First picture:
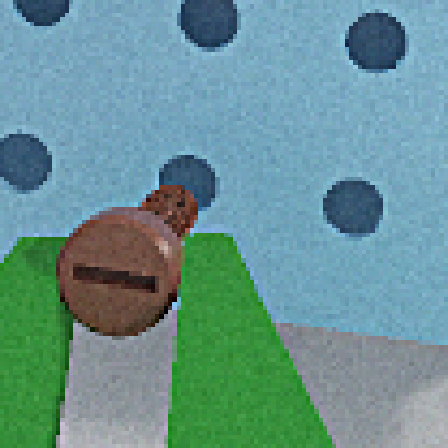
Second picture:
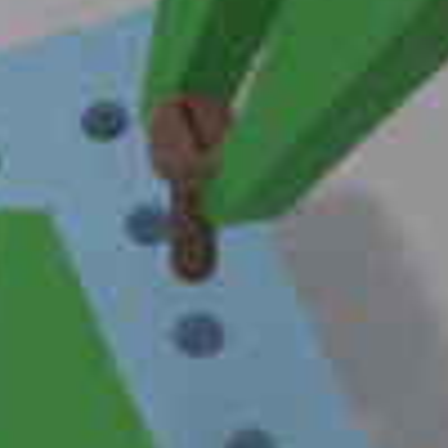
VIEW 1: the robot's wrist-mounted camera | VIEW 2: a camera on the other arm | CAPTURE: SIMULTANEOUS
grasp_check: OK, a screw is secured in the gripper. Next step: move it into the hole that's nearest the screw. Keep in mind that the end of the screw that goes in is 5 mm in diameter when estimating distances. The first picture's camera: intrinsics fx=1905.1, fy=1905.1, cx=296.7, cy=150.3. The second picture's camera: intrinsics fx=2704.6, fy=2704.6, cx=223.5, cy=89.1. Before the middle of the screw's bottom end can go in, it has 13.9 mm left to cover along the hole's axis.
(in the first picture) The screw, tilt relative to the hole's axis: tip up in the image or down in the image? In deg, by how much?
up, 1 degree
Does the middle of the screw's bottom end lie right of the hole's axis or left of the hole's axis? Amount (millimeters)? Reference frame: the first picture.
left, 0.1 mm
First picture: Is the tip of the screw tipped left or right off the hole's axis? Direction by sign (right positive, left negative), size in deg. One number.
4
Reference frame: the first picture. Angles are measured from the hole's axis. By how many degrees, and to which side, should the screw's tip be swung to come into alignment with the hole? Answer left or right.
4 degrees, left
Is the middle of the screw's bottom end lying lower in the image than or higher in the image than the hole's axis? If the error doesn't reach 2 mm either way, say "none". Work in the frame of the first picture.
none
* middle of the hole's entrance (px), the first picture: [186, 185]
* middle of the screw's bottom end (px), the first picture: [172, 210]
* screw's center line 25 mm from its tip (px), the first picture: [119, 273]
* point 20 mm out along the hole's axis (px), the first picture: [167, 224]
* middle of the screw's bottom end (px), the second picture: [193, 266]
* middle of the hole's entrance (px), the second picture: [199, 334]
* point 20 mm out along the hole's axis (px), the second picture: [191, 232]
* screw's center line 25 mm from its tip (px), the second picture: [194, 137]
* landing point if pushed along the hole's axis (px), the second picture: [199, 336]
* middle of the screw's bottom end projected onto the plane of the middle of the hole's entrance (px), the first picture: [185, 184]
